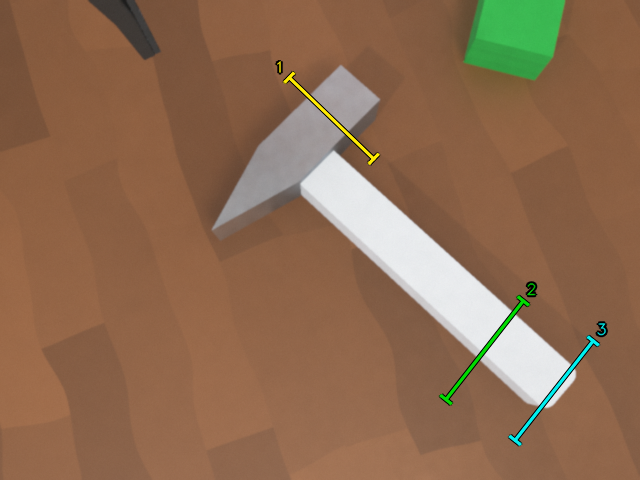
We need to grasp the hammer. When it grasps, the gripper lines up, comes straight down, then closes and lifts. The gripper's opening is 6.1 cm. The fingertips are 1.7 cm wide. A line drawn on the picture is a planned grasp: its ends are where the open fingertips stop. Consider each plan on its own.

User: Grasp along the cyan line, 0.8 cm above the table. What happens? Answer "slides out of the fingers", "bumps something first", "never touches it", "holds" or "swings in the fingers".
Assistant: swings in the fingers

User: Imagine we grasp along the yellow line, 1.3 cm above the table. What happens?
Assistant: It's held firmly, and lifts cleanly.
